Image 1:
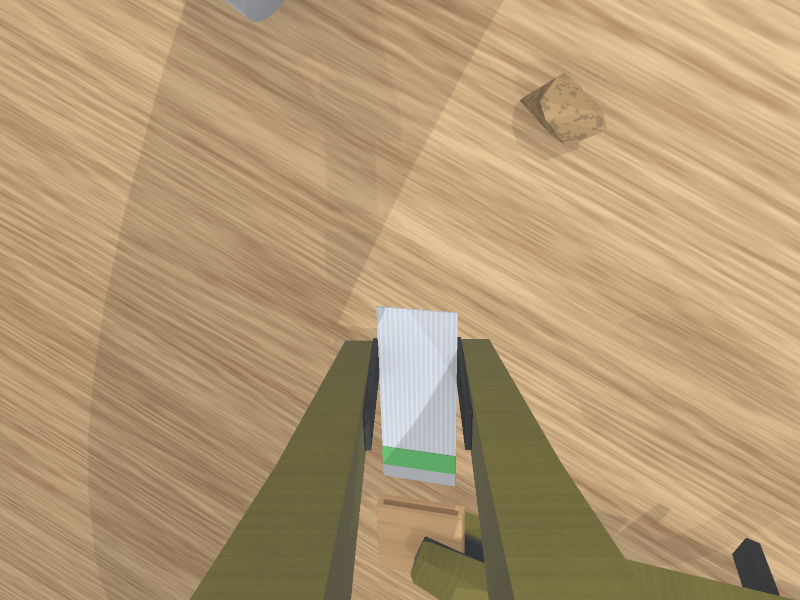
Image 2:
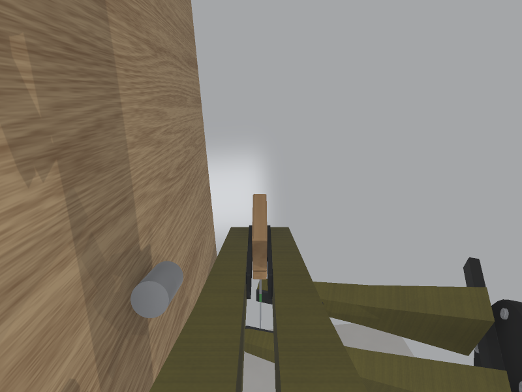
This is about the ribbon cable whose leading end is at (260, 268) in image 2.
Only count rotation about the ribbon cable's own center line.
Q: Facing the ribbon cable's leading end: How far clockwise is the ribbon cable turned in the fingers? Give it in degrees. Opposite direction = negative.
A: -13

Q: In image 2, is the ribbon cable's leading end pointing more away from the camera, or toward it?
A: toward

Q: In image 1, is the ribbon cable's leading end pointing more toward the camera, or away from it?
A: away

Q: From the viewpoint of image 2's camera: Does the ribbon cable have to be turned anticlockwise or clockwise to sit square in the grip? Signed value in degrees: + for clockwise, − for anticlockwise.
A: +13

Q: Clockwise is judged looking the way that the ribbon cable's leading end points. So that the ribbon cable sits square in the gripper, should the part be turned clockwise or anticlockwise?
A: anticlockwise
